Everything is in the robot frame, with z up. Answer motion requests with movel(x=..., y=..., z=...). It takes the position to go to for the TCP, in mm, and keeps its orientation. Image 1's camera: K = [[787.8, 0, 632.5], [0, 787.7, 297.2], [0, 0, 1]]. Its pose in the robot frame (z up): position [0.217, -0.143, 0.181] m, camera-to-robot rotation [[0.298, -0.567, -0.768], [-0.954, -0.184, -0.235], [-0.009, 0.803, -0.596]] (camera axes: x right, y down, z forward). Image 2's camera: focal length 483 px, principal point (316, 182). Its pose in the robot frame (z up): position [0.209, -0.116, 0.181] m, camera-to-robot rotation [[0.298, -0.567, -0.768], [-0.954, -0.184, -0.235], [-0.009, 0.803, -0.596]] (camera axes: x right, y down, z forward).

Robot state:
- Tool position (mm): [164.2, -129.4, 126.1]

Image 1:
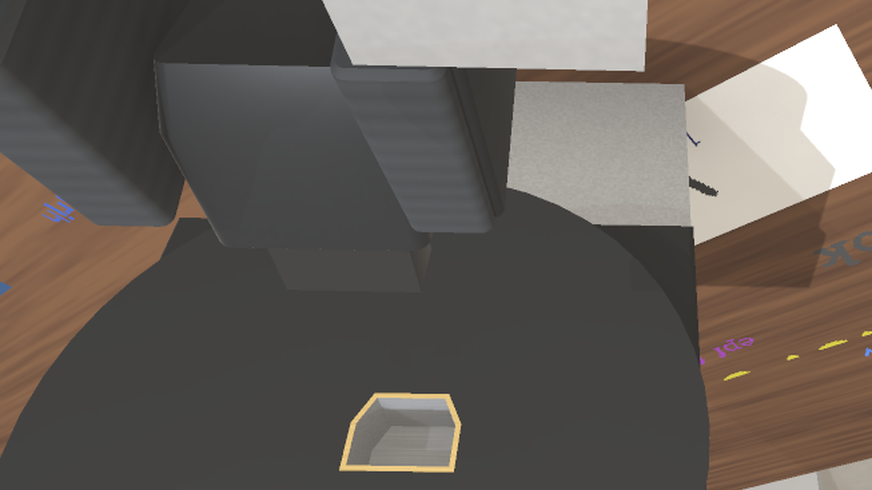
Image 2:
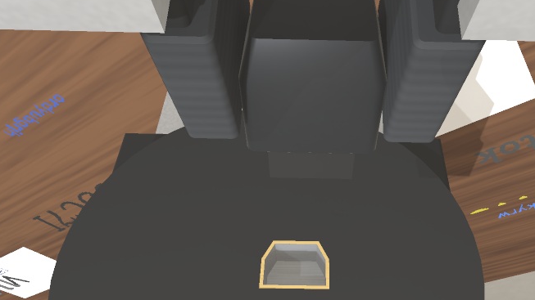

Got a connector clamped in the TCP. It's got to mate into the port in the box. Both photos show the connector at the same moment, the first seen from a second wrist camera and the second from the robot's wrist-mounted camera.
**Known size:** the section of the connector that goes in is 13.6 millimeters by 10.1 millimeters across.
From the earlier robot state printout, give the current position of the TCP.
[164.2, -129.4, 126.1]
